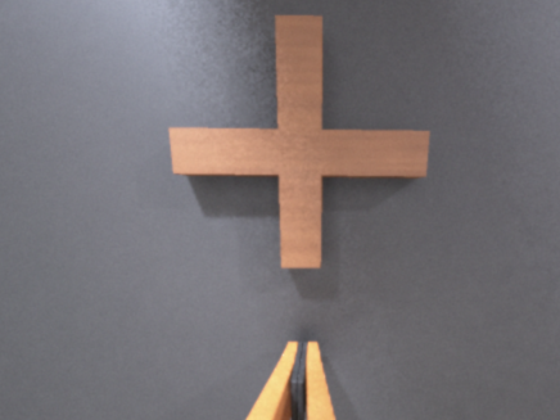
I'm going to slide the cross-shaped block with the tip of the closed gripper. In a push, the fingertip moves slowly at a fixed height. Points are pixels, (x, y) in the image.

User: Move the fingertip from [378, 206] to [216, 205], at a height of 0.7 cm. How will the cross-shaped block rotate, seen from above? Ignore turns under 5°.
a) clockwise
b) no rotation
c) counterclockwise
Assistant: a
